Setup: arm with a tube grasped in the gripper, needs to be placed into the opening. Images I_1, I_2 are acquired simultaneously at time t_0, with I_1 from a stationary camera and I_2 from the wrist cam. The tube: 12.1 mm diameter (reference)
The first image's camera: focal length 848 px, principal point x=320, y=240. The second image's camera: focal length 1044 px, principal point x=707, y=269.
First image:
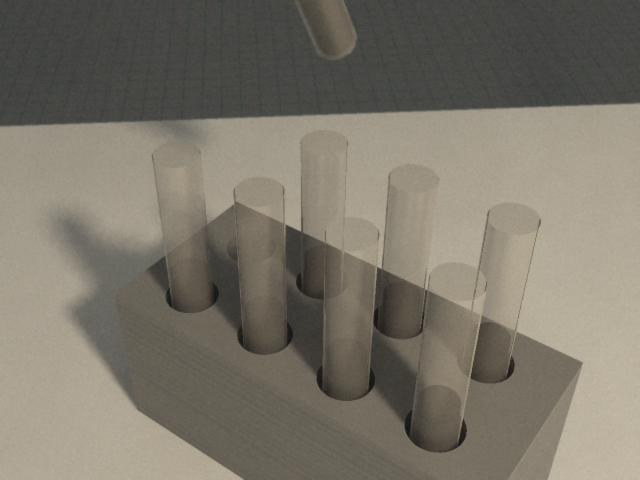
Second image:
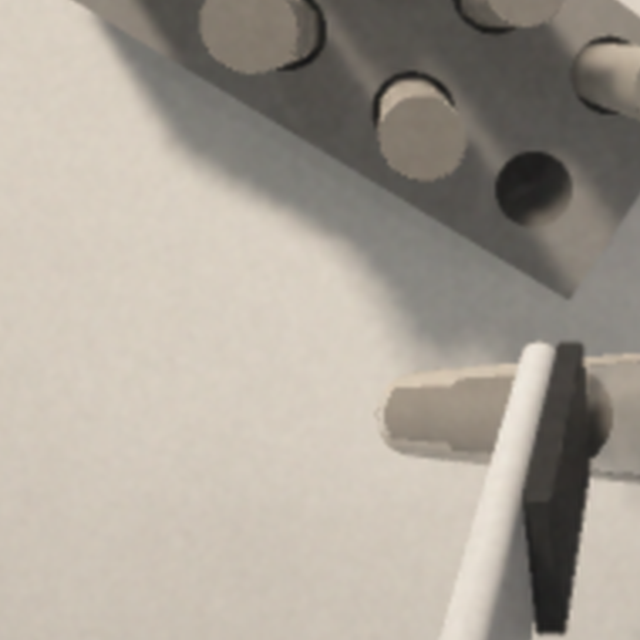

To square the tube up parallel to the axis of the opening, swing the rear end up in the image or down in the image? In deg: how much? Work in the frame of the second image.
down, 17°
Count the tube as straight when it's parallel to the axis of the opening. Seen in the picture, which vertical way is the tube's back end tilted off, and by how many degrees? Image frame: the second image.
Up, 17°
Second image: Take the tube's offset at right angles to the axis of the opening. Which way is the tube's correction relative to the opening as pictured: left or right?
Right
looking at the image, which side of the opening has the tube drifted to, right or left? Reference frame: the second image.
left
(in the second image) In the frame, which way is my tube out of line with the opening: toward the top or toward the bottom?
bottom
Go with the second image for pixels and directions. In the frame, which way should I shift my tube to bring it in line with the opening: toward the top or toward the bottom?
top
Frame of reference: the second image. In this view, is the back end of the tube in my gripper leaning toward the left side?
No
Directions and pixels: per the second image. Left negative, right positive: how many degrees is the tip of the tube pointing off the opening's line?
-18°
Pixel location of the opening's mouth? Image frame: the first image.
x=251, y=246
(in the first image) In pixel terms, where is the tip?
x=337, y=45
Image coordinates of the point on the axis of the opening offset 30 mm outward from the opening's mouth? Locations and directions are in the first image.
x=247, y=165
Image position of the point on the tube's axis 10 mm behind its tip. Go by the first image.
x=326, y=19
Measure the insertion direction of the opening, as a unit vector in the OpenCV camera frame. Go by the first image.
[-0.01, 0.77, 0.63]
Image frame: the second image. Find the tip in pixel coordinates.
x=415, y=413
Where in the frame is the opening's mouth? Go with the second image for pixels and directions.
x=534, y=189
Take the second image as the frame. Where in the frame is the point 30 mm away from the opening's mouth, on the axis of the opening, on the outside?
x=558, y=215
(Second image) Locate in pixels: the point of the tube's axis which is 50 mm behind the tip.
x=576, y=416
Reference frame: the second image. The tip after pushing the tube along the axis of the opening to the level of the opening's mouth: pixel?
x=407, y=313
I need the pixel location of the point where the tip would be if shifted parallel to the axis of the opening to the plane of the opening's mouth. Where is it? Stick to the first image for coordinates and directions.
x=333, y=202
